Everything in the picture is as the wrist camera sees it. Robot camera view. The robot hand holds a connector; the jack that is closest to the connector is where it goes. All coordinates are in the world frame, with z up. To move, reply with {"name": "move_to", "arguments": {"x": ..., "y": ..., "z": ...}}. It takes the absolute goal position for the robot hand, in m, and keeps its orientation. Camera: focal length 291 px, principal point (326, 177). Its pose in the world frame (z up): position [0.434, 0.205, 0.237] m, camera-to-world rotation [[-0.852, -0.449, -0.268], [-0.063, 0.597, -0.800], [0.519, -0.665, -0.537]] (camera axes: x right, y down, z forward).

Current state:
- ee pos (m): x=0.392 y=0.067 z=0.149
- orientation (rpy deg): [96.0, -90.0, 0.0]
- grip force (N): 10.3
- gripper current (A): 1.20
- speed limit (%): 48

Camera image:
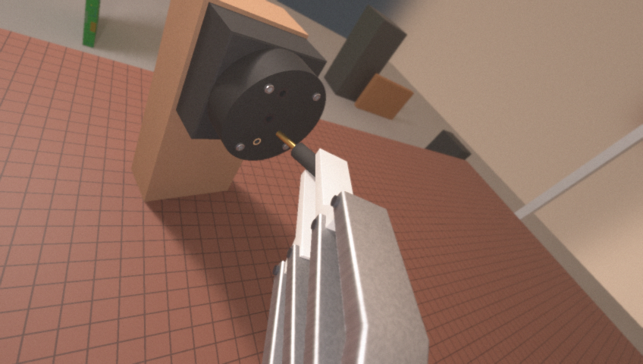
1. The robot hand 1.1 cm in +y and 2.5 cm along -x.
{"name": "move_to", "arguments": {"x": 0.367, "y": 0.078, "z": 0.149}}
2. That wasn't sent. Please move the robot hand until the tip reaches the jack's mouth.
{"name": "move_to", "arguments": {"x": 0.400, "y": 0.058, "z": 0.150}}
